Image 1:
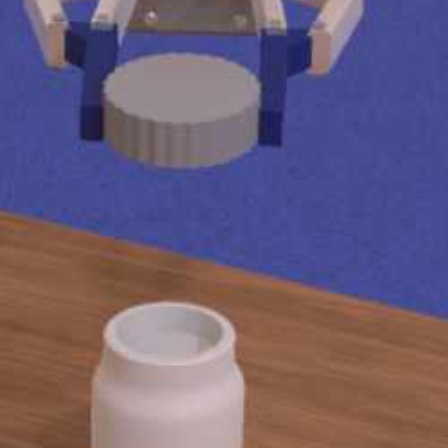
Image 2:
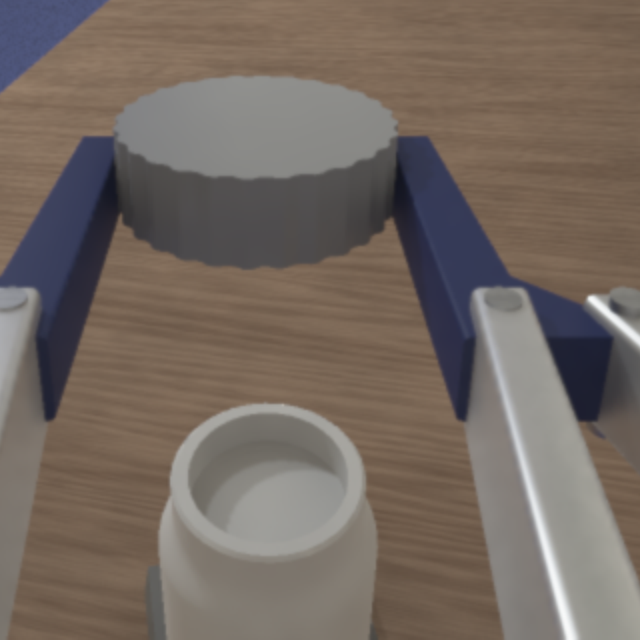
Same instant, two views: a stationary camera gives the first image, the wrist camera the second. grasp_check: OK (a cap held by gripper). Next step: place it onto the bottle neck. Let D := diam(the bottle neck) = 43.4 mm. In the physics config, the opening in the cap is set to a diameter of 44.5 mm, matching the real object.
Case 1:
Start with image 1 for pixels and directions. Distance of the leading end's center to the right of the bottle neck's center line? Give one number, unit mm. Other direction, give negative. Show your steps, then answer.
Leading end at (181, 130), bottle neck at (169, 331)
Gap along the axis ≈ 71.2 mm
Pushed straight on, it lands at (176, 331)
Its miss has a component of 7.0 px right
Scale that way ≈ 3.04 px/mm
Offset = 7.0 / 3.04 = 2.3 mm
Final answer: 2.3
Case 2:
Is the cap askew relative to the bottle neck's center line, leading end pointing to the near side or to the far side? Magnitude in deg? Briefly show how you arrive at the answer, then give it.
Leading end at (181, 130)
10 mm back along its center line: (182, 102)
If it were straight, that would be at (182, 101)
The difference has a component of 1.2 px to the near side
At about 1.15 px/mm, that's 1.2 / 1.15 = 1.0 mm
Its tail end leans asin(1.0 / 10) = 6° that way, so its leading end points to the far side
Final answer: far side, 6°
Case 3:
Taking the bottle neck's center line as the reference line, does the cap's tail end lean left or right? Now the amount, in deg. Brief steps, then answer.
Leading end at (181, 130)
10 mm back along its center line: (182, 102)
If it were straight, that would be at (182, 101)
The difference has a component of 0.3 px left
At about 3.17 px/mm, that's 0.3 / 3.17 = 0.1 mm
Its tail end leans asin(0.1 / 10) = 1° that way, so its leading end points right
Final answer: left, 1°
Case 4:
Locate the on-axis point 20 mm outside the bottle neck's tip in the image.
(170, 276)
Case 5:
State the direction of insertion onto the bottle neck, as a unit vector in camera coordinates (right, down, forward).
[-0.04, 0.95, 0.32]
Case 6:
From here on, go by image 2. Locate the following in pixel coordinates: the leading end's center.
(255, 199)
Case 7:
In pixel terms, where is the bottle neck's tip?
(268, 472)
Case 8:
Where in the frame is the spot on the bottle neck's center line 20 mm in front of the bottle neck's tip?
(268, 406)
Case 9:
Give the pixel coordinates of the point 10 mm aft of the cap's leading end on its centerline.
(255, 149)
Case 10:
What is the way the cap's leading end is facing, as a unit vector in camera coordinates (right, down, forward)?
[0.00, 0.92, 0.39]
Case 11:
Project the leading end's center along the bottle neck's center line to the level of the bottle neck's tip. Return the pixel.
(257, 472)
